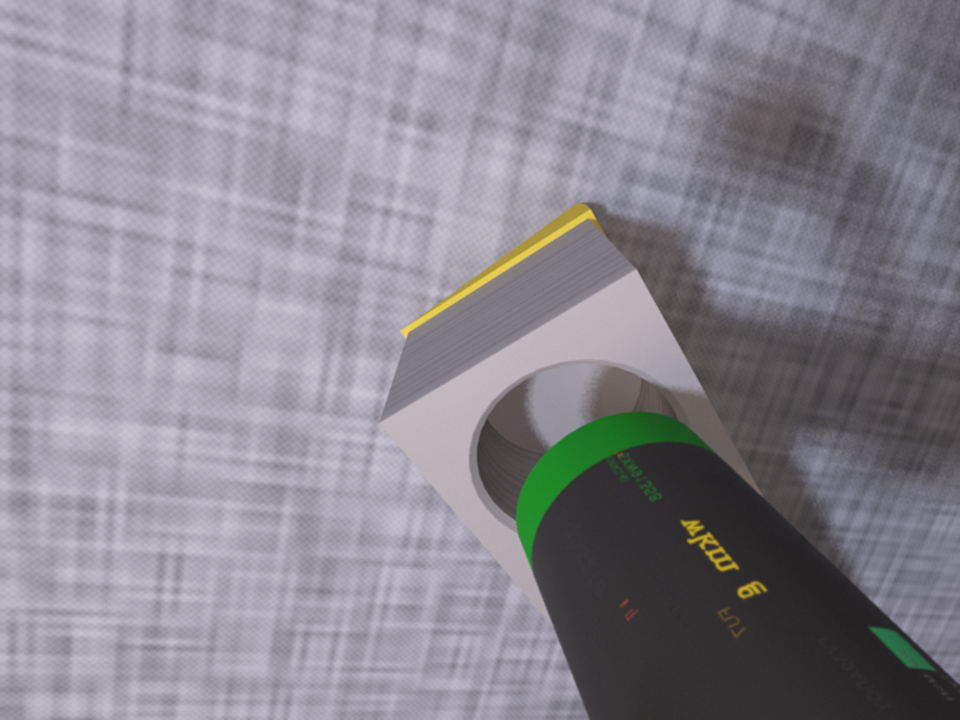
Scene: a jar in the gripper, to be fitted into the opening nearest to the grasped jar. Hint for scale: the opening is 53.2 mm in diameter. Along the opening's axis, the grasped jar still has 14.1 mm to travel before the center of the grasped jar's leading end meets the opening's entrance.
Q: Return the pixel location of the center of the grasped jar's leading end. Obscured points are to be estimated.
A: (611, 496)
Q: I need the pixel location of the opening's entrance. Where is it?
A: (580, 460)
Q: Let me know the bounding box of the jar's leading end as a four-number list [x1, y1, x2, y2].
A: [522, 415, 697, 567]
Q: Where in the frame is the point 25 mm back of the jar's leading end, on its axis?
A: (665, 577)
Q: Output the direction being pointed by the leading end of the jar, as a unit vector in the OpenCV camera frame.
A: [-0.21, -0.41, 0.89]
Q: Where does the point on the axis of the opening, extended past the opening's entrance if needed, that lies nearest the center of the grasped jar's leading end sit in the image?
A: (589, 495)
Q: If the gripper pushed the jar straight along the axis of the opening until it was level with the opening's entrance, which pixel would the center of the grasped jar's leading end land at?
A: (600, 461)
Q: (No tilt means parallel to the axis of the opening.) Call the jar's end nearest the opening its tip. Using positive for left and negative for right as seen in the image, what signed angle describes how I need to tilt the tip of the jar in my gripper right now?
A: -11°
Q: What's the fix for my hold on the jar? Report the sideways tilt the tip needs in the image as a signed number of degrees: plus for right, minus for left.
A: 11°
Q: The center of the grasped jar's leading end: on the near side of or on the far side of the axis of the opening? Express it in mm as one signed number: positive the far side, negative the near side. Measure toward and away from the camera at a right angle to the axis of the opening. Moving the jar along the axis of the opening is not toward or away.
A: 1.9
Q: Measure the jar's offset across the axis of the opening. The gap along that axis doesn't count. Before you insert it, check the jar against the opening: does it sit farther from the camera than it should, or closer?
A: Farther
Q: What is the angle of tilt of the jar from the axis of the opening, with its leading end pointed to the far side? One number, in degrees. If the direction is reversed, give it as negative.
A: -4
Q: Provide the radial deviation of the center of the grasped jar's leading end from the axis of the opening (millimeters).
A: 5.2
